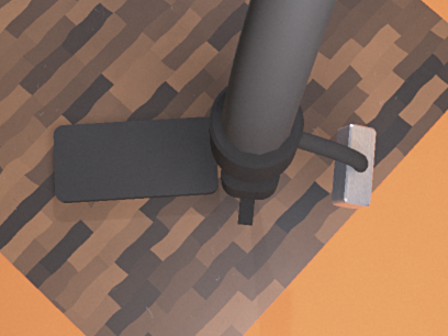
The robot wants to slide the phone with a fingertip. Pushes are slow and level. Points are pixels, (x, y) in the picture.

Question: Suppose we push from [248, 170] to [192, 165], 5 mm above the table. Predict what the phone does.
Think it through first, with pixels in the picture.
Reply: In the picture, it goes mostly left.
The center of mass is at [135, 159].
The push's line passes through the center of mass.
Pushing left, through the center of mass, slides it with almost no turn.
Answer: It slides along with almost no turn.
